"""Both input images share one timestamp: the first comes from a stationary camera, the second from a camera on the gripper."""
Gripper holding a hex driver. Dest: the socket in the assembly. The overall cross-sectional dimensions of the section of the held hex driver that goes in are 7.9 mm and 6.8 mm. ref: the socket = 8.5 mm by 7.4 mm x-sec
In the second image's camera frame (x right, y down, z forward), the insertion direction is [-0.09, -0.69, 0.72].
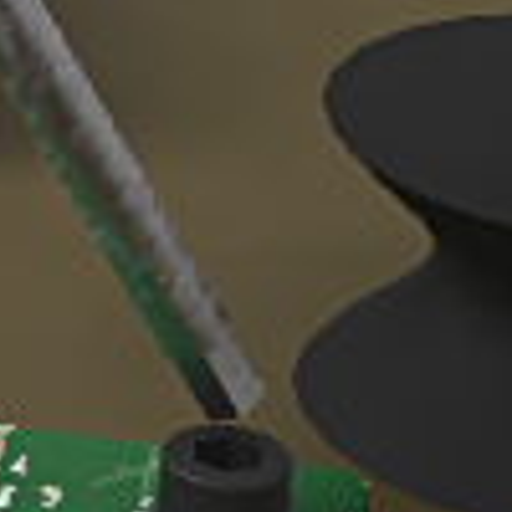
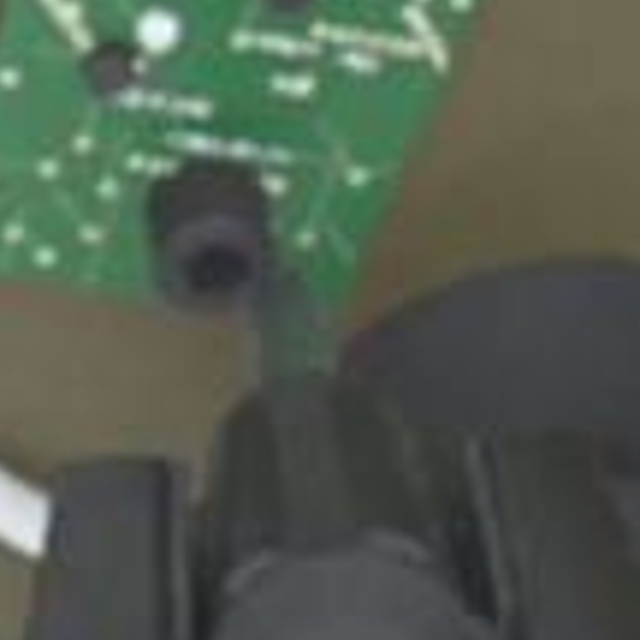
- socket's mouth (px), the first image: [227, 454]
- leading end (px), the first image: [234, 401]
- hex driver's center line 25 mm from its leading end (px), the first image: [135, 234]
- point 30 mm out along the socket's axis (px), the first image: [252, 202]
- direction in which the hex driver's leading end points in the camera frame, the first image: [0.50, 0.75, 0.44]
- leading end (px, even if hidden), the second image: [283, 295]
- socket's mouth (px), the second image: [216, 270]
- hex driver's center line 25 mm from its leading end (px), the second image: [292, 353]
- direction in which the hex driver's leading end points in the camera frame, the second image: [0.01, -0.22, 0.98]
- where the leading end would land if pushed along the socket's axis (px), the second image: [279, 278]
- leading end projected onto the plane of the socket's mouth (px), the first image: [232, 422]
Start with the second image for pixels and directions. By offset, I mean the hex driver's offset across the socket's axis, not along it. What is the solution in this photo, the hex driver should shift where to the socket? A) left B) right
A
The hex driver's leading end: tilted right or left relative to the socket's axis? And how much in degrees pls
1° right
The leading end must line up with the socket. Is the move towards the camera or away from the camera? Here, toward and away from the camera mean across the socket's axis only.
towards
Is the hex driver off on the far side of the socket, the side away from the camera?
Yes
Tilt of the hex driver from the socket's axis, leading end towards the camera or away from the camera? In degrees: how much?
32° away
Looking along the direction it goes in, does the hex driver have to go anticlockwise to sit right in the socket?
No
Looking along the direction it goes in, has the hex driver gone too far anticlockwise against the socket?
Yes
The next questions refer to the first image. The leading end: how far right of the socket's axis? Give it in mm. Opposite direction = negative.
0.2
